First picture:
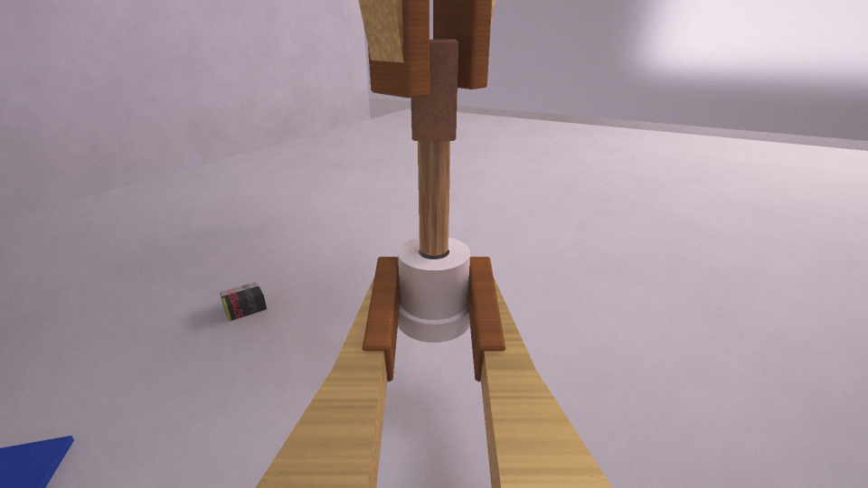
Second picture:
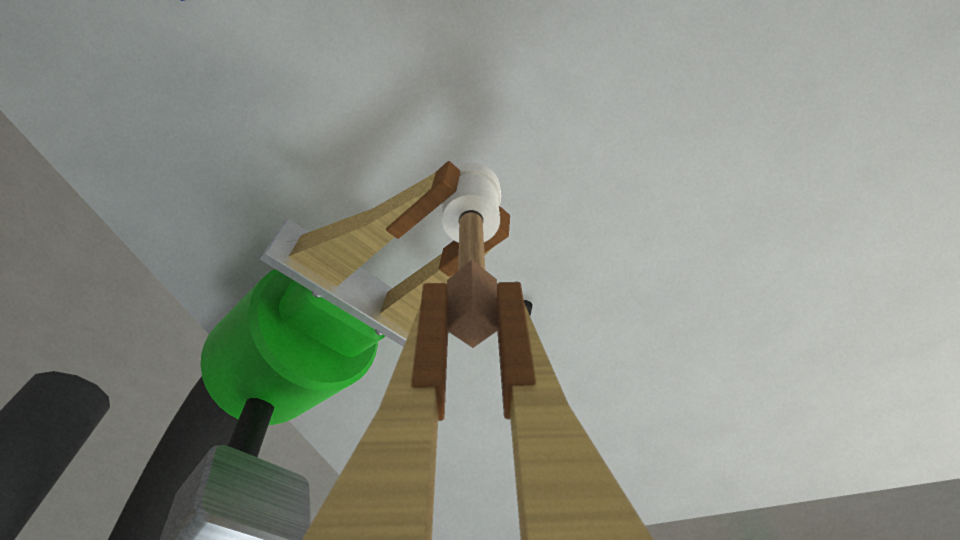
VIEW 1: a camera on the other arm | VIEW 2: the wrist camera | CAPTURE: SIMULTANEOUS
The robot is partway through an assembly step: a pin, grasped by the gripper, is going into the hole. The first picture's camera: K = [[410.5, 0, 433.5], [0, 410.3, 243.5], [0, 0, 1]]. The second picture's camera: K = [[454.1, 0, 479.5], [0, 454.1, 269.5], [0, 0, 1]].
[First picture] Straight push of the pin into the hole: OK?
Yes. It's lined up and straight, so slide it straight in.
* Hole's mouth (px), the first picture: (434, 251)
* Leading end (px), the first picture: (434, 249)
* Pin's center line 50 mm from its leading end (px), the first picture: (434, 61)
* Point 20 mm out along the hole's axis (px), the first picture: (434, 186)
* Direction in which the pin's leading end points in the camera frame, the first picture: [0.00, 0.89, 0.46]
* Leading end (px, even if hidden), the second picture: (471, 222)
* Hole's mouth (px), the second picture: (471, 220)
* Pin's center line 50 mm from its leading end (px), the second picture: (472, 318)
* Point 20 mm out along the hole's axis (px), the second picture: (471, 253)
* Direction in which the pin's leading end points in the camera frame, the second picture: [-0.02, -0.61, 0.79]
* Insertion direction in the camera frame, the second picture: [-0.02, -0.61, 0.79]
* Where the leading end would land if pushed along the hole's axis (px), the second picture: (471, 220)
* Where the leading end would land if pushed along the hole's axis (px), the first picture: (434, 251)
